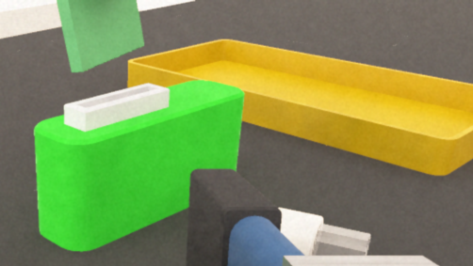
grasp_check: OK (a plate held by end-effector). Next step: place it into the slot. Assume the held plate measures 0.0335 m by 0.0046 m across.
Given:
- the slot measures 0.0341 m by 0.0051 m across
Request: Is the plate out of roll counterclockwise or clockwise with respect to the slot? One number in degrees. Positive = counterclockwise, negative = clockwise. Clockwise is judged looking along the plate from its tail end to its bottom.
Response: 10

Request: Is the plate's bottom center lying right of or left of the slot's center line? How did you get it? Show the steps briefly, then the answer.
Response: Bottom at (109, 58), slot at (118, 96)
Gap along the axis ≈ 13.6 mm
Pushed straight in, it lands at (109, 99)
Its miss has a component of 9.3 px left
Scale that way ≈ 2.96 px/mm
Offset = 9.3 / 2.96 = 3.1 mm
Final answer: Left

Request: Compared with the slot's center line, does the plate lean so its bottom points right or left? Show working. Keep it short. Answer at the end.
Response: Bottom at (109, 58)
10 mm back along its center line: (103, 27)
If it were straight, that would be at (110, 26)
The difference has a component of 6.3 px left
At about 3.15 px/mm, that's 6.3 / 3.15 = 2.0 mm
Its tail end leans asin(2.0 / 10) = 12° that way, so its bottom points right
Final answer: Right

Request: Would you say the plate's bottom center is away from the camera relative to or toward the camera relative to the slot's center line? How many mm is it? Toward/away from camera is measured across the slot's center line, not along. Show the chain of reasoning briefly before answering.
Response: Bottom at (109, 58), slot at (118, 96)
Gap along the axis ≈ 13.6 mm
Pushed straight in, it lands at (109, 99)
Its miss has a component of 3.3 px toward the camera
Scale that way ≈ 0.85 px/mm
Offset = 3.3 / 0.85 = 3.9 mm
Final answer: Toward, 3.9 mm

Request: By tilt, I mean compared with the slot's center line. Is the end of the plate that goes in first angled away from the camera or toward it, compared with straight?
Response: toward

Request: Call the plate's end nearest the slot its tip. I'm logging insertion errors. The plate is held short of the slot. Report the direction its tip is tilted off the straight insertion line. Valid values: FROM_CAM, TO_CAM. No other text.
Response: TO_CAM
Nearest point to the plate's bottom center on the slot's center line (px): (119, 55)
